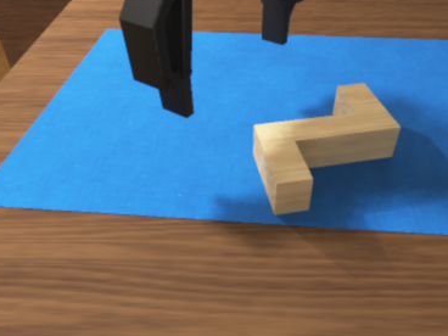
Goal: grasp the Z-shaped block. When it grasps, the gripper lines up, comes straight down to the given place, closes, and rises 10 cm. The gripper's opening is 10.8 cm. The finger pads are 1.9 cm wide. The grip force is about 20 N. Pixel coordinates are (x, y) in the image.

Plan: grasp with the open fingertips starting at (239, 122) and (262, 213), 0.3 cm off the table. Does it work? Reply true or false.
false
